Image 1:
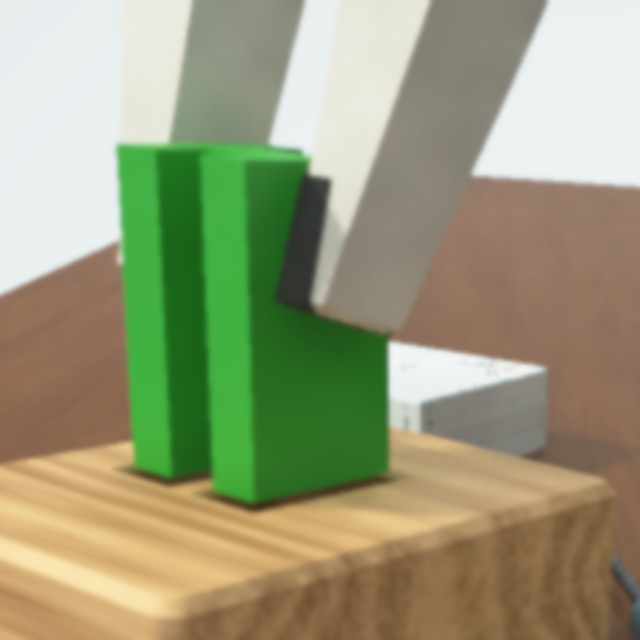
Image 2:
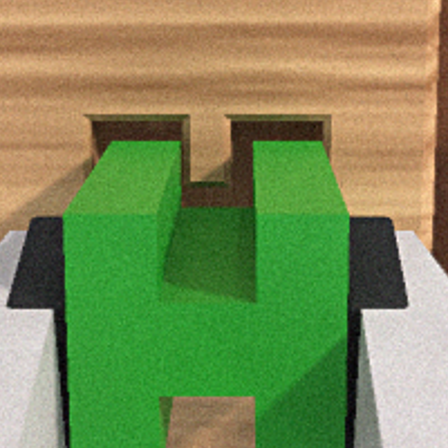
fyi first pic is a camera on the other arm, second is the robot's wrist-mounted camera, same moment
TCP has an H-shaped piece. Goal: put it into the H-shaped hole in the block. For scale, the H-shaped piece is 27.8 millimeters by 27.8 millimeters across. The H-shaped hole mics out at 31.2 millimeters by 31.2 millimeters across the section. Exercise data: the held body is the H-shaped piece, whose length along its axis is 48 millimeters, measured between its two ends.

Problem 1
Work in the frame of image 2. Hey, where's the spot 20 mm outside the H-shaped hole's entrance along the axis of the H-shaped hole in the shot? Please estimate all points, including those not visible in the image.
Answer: [202, 272]
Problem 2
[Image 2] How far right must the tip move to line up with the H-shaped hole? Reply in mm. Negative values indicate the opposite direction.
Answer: -1
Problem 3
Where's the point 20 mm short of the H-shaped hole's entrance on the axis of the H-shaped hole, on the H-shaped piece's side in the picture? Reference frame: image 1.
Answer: [261, 345]
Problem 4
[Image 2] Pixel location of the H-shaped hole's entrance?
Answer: [207, 236]
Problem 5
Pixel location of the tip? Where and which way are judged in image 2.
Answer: [217, 242]
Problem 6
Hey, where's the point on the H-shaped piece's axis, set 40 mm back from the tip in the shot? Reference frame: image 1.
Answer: [256, 208]
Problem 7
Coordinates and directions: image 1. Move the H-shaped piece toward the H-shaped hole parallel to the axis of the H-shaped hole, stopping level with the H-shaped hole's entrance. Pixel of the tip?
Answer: [263, 470]
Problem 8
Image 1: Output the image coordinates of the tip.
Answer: [263, 469]
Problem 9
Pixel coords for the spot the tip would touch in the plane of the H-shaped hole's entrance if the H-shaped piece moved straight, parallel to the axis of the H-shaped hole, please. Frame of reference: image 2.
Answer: [217, 242]
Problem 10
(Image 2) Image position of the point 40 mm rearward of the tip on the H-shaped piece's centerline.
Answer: [209, 327]
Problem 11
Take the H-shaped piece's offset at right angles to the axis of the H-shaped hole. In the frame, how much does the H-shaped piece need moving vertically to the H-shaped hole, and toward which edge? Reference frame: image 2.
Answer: 1 mm, toward the top edge
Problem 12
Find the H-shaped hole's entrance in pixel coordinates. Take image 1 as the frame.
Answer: [265, 473]
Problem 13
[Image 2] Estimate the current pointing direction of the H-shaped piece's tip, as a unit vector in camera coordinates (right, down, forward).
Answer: [0.00, -0.23, 0.97]
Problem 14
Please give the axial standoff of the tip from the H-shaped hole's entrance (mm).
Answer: 0 mm
